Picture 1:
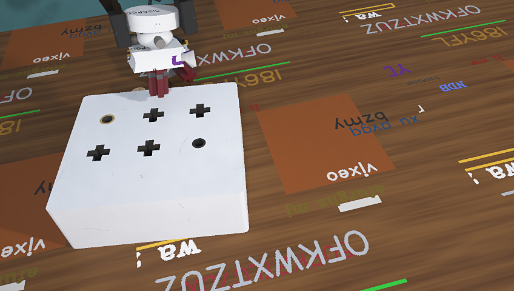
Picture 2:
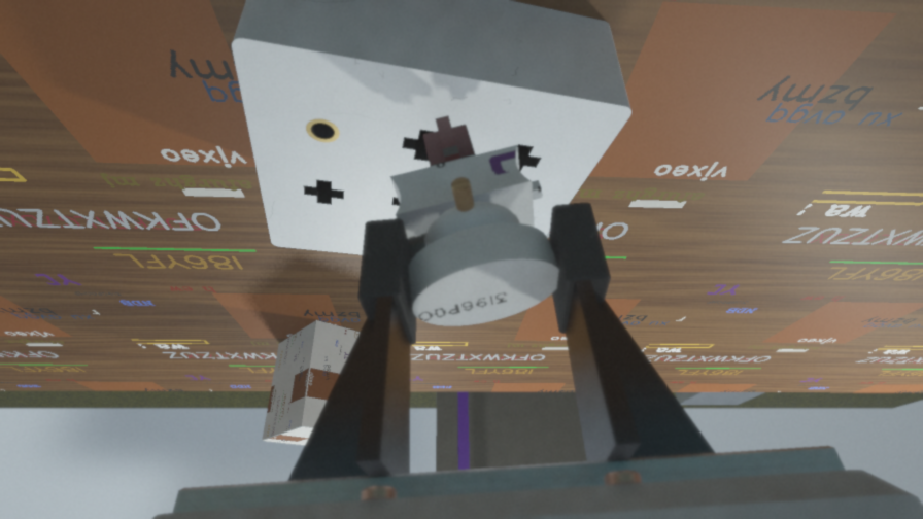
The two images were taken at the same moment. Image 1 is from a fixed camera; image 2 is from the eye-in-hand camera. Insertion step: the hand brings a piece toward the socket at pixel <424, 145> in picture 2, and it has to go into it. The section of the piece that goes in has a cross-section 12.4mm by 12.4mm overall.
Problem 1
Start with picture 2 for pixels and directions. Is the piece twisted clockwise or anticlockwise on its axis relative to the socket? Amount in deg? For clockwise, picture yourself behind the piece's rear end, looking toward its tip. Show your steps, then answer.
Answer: Across its tip, its midline runs from (425, 139) to (465, 129)
Matched to the socket, that would run from (425, 132) to (465, 135)
So it's rolled about 21° anticlockwise
Final answer: 21° anticlockwise
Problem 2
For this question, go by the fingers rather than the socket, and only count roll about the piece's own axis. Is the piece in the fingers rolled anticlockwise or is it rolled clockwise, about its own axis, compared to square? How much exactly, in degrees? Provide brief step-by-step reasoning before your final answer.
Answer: Across its tip, its midline runs from (425, 139) to (465, 129)
Square in the fingers, that would run from (425, 137) to (466, 130)
So it's rolled about 4° anticlockwise
Final answer: 4° anticlockwise
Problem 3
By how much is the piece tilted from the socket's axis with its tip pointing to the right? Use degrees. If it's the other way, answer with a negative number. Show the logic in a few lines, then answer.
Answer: Tip at (445, 134)
50 mm back along its center line: (481, 272)
If it were straight, that would be at (445, 293)
The difference has a component of 34.3 px to the right
At about 4.38 px/mm, that's 34.3 / 4.38 = 7.8 mm
Its rear end leans asin(7.8 / 50) = 9° that way, so its tip points to the left
Final answer: -9
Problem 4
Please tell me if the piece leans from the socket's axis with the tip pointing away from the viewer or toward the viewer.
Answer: Away
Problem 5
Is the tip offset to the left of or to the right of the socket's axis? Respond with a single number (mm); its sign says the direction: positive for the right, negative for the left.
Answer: 6.1
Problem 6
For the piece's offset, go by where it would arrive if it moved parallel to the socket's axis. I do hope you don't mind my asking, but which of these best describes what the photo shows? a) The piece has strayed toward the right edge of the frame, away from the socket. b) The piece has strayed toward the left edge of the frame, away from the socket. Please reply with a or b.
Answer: a
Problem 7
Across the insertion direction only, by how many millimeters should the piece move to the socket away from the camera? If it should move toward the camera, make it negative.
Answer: +12.5 mm
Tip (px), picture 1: (159, 93)
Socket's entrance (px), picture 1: (153, 114)
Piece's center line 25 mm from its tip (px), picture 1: (156, 59)
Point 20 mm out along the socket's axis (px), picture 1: (146, 91)
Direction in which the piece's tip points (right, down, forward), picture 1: [-0.05, 0.83, 0.56]
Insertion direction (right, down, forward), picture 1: [0.06, 0.70, 0.71]
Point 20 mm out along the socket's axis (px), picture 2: (423, 197)
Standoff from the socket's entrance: 6.8 mm
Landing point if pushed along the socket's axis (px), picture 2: (445, 116)
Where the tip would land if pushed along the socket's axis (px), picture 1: (161, 101)
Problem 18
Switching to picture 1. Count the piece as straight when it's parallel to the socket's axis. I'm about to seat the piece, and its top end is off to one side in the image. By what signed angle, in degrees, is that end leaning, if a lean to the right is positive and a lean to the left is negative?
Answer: 10°
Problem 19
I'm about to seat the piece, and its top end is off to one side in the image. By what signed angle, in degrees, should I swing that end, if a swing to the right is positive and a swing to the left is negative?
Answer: -10°
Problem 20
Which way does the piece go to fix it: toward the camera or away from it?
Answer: Toward the camera, 11.8 mm.
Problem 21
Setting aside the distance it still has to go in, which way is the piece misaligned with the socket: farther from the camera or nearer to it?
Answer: Farther
